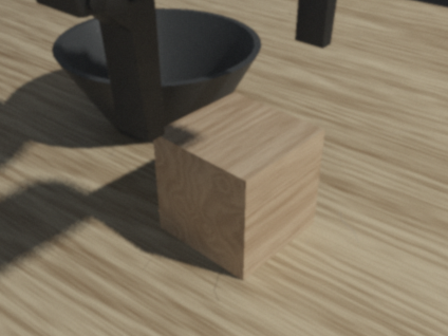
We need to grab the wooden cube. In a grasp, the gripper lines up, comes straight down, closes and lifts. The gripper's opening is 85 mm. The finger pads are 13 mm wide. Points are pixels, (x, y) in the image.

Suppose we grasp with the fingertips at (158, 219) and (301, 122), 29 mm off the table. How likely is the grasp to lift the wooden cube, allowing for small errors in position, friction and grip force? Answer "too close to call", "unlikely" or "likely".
likely
